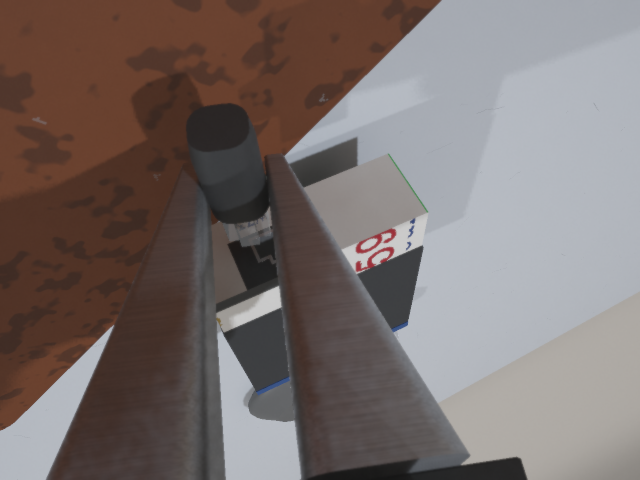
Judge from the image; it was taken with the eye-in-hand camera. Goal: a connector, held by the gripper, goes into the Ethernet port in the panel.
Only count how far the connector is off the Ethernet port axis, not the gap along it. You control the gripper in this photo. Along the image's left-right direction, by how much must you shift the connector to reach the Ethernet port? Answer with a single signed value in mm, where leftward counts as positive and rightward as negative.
-5.9 mm
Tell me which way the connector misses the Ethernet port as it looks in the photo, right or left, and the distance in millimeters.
Left, 5.9 millimeters
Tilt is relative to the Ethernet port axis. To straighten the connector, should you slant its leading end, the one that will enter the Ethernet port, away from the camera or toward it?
toward
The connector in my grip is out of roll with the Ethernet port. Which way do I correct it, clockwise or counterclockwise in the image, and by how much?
Counterclockwise, by 16°.
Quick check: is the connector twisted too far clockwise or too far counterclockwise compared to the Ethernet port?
clockwise
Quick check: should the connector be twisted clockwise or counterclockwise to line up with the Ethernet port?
counterclockwise
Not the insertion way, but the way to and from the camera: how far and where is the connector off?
2.2 mm too far from the camera
